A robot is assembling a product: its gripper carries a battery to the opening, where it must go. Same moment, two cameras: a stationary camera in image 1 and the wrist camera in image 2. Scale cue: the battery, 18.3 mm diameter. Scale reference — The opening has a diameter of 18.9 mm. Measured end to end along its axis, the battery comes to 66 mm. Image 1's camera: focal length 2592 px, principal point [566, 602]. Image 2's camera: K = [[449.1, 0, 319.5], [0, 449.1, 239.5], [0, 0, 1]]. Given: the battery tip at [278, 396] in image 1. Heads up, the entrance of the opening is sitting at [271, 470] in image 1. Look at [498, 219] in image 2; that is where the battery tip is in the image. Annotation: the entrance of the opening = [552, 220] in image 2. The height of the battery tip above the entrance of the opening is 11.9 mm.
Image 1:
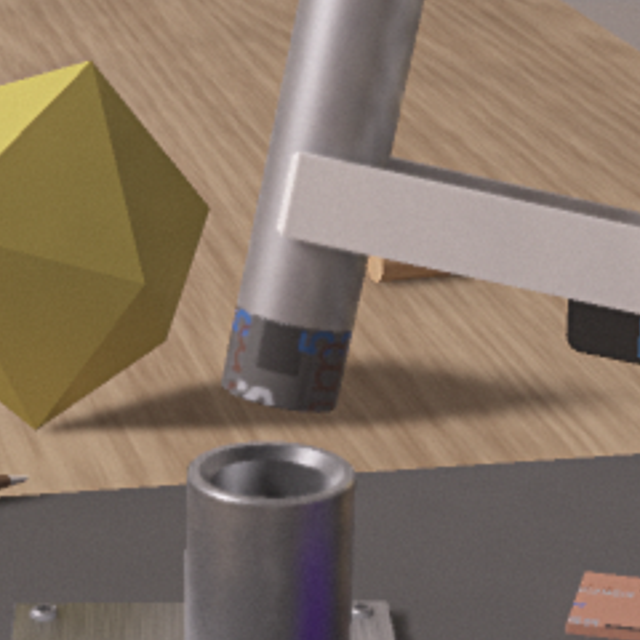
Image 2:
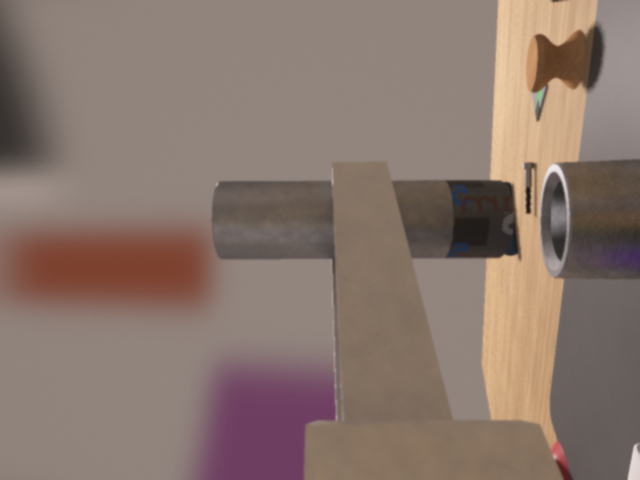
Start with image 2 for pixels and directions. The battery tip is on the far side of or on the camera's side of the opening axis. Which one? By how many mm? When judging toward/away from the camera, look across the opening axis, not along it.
camera's side, 1 mm

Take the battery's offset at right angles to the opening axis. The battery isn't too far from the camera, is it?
No, it isn't.

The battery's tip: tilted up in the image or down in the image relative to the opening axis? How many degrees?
down, 1 degree

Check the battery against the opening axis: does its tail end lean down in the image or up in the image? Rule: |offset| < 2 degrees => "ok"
ok

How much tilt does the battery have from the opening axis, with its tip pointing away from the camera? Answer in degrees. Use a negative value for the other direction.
+13

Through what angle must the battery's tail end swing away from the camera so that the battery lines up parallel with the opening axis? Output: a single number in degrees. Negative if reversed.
+13
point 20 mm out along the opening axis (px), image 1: [273, 350]
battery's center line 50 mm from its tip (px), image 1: [345, 78]
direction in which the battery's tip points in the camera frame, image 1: [-0.23, 0.94, 0.25]
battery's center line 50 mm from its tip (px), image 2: [284, 220]
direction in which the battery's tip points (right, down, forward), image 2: [1.00, 0.00, 0.00]
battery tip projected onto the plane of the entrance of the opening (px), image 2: [554, 218]
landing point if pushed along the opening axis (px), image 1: [277, 467]

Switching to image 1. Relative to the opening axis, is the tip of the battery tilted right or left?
left
